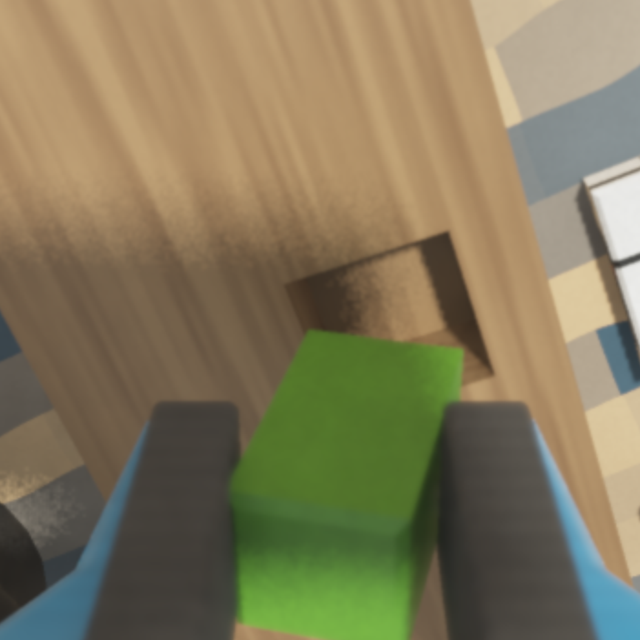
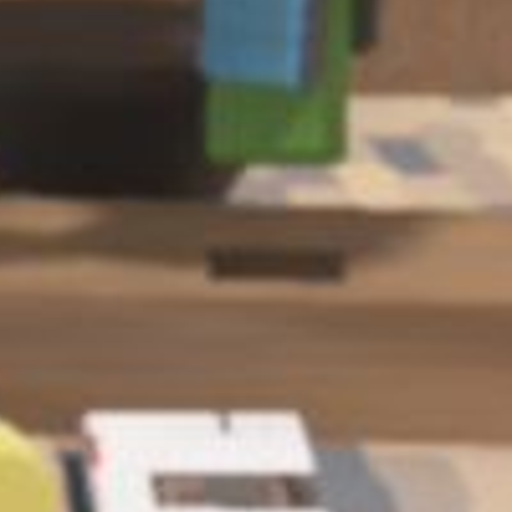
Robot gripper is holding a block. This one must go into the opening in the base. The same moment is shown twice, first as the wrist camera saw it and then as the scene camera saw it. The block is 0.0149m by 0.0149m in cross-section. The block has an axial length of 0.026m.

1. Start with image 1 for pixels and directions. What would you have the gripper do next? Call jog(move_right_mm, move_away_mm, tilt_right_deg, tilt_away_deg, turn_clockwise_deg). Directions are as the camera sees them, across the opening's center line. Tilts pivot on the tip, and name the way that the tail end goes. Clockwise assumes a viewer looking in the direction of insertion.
jog(1.3, -0.3, 15, -4, -19)
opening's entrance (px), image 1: (391, 331)
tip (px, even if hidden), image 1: (386, 398)
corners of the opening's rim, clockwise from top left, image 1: (283, 284), (449, 230), (495, 376), (340, 423)
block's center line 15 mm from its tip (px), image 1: (349, 493)
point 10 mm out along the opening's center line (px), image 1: (396, 375)
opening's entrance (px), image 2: (275, 266)
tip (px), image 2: (278, 163)
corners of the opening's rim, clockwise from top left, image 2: (206, 249), (341, 252), (347, 283), (207, 280)
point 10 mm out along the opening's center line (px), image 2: (278, 193)
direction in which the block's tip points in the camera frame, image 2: [-0.02, 1.00, -0.09]
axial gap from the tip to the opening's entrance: 14 mm
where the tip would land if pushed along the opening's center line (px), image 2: (275, 264)
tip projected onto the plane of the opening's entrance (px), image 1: (380, 335)
